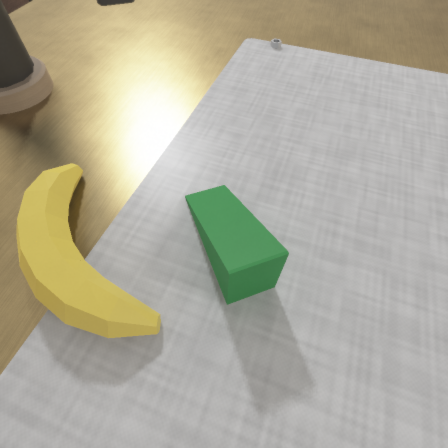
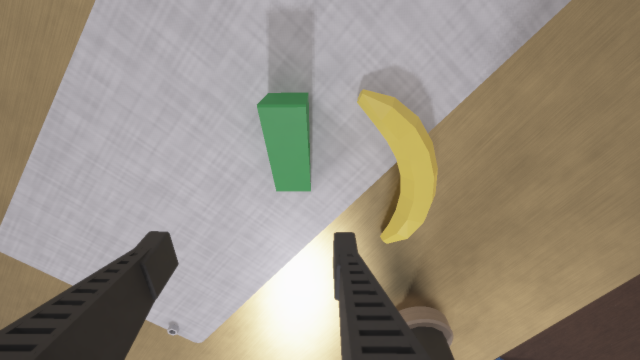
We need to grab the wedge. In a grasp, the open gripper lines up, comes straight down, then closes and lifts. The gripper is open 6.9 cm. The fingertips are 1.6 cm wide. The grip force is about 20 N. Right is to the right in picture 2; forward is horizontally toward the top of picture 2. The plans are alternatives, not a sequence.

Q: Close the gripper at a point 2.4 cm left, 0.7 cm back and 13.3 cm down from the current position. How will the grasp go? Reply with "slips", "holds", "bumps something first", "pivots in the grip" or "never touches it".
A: bumps something first

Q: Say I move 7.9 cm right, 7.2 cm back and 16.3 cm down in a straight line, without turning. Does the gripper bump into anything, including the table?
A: Yes.

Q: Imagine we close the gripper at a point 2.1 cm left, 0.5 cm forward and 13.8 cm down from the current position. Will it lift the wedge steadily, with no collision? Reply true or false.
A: false

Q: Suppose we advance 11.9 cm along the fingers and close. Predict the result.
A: The fingers miss it, and close on air.

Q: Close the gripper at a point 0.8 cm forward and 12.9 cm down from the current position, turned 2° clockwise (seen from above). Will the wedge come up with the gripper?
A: Yes.

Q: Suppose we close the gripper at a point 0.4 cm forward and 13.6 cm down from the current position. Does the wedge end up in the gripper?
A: Yes.

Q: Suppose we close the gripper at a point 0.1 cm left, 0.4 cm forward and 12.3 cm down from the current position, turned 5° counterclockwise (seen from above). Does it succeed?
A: No

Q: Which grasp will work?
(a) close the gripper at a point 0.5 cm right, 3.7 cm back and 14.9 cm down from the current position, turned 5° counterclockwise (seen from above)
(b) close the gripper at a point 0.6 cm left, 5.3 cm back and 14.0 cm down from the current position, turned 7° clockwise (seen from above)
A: (a)
